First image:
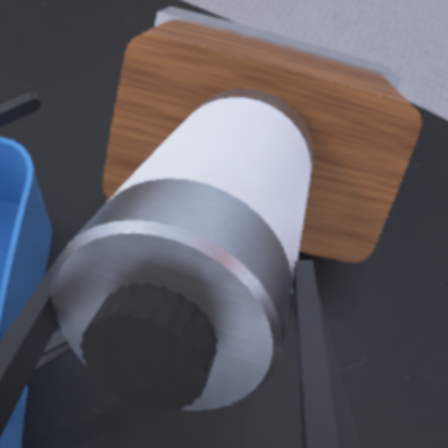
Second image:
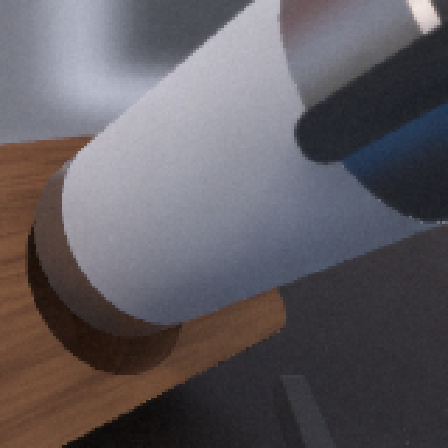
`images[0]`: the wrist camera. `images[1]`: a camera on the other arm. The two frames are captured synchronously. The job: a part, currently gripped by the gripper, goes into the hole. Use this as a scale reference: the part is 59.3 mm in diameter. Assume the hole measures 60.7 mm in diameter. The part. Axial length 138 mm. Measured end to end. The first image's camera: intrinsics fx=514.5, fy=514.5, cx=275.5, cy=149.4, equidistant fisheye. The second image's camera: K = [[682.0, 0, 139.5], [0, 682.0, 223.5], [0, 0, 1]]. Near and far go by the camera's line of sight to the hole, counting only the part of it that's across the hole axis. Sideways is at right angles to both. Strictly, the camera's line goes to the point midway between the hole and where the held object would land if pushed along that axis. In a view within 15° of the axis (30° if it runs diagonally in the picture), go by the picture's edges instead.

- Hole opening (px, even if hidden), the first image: (234, 162)
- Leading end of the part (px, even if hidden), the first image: (247, 151)
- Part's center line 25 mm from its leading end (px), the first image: (237, 172)
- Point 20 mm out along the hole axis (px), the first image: (231, 179)
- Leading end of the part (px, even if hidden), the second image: (117, 244)
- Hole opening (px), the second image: (111, 278)
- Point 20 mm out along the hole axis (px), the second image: (152, 254)
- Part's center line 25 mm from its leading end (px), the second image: (164, 216)
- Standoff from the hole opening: 4.3 mm
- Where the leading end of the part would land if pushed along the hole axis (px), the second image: (109, 249)
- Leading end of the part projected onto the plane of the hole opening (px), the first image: (248, 147)
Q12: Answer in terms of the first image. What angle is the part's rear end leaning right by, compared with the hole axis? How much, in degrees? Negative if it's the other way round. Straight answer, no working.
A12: -7
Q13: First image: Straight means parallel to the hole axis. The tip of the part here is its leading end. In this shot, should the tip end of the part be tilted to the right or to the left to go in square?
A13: It should be tilted to the left.
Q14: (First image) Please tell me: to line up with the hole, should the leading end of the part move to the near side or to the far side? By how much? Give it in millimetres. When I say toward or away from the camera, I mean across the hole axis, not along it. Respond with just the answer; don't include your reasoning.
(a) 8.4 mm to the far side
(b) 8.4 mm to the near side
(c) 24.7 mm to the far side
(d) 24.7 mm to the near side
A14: a
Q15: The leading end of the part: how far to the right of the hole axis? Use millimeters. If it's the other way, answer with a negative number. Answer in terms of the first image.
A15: 4.9
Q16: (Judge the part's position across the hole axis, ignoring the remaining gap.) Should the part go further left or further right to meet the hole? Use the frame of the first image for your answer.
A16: left
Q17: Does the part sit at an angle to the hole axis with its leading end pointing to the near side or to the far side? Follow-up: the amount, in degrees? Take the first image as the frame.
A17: 1 deg to the near side
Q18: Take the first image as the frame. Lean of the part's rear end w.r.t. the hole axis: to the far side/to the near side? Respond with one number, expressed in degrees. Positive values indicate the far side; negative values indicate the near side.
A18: 1
